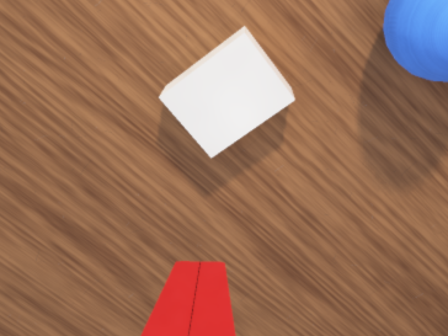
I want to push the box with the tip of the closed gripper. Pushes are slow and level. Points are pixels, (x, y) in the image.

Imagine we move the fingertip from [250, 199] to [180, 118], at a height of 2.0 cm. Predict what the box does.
It slides, and turns clockwise by about 35° (seen from above).
